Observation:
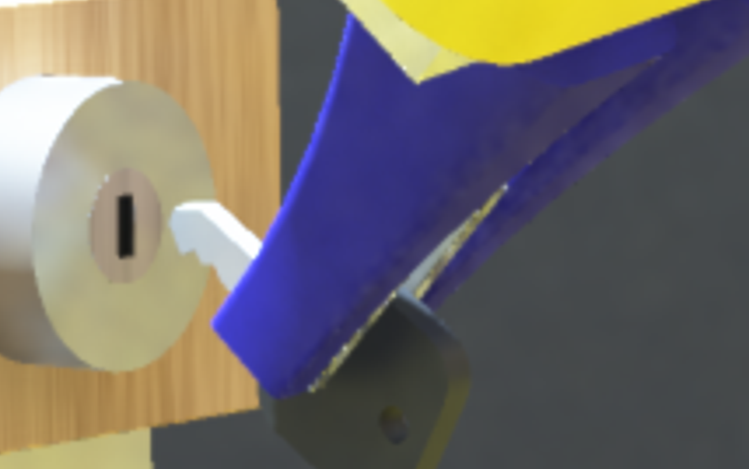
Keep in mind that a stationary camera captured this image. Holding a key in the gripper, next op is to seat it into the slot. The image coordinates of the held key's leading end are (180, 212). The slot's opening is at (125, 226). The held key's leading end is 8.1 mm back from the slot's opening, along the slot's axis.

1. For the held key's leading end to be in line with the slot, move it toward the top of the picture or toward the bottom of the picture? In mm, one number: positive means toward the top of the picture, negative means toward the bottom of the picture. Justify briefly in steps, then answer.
Leading end at (180, 212), slot at (125, 226)
Gap along the axis ≈ 8.1 mm
Pushed straight in, it lands at (120, 208)
Its miss has a component of 17.2 px toward the top of the picture
Scale that way ≈ 9.27 px/mm
Offset = 17.2 / 9.27 = 1.9 mm
Answer: -1.9
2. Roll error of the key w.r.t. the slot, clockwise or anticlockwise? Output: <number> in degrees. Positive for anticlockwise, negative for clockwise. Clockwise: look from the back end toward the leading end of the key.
8
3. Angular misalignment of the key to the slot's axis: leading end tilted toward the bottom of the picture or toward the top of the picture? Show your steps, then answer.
Leading end at (180, 212)
30 mm back along its center line: (365, 384)
If it were straight, that would be at (408, 228)
The difference has a component of 158.3 px toward the bottom of the picture
At about 9.64 px/mm, that's 158.3 / 9.64 = 16.4 mm
Its back end leans asin(16.4 / 30) = 33° that way, so its leading end points toward the top of the picture
Answer: Up
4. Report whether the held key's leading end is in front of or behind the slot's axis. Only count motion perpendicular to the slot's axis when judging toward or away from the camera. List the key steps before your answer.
Leading end at (180, 212), slot at (125, 226)
Gap along the axis ≈ 8.1 mm
Pushed straight in, it lands at (120, 208)
Its miss has a component of 5.9 px toward the viewer
Scale that way ≈ 5.84 px/mm
Offset = 5.9 / 5.84 = 1.0 mm
Answer: In front
